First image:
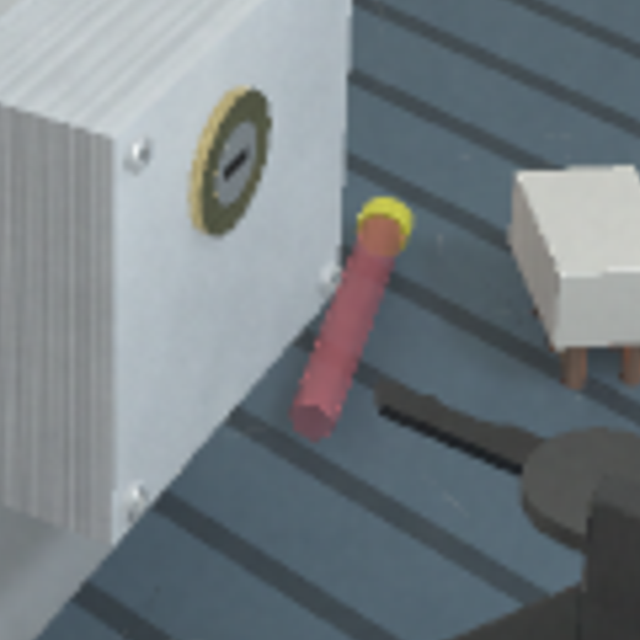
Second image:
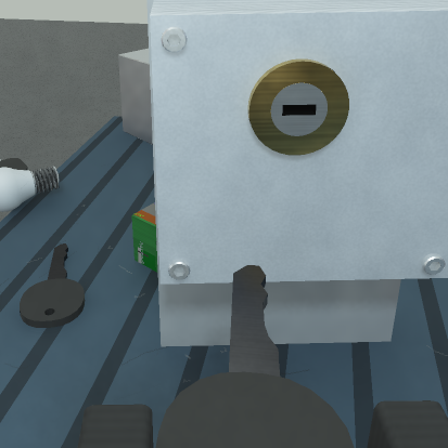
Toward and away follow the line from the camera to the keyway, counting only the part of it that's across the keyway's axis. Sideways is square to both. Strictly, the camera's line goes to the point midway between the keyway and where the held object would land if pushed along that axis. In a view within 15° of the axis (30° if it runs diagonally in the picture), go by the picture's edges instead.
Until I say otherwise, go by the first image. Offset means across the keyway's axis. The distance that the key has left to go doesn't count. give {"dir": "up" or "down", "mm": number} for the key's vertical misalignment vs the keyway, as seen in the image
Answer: {"dir": "down", "mm": 26.9}
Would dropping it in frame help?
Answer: No
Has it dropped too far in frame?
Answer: Yes
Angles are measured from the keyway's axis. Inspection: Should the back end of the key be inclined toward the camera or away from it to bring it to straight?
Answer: The back end should be inclined 6° away from the camera.
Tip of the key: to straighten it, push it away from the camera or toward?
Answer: Toward
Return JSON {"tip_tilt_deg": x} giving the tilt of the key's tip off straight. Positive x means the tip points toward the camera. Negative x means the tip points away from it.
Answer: {"tip_tilt_deg": -6}
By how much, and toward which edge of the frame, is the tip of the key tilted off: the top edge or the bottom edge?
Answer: 4° toward the top edge
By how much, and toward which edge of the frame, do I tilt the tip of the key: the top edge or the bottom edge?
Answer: 4° toward the bottom edge
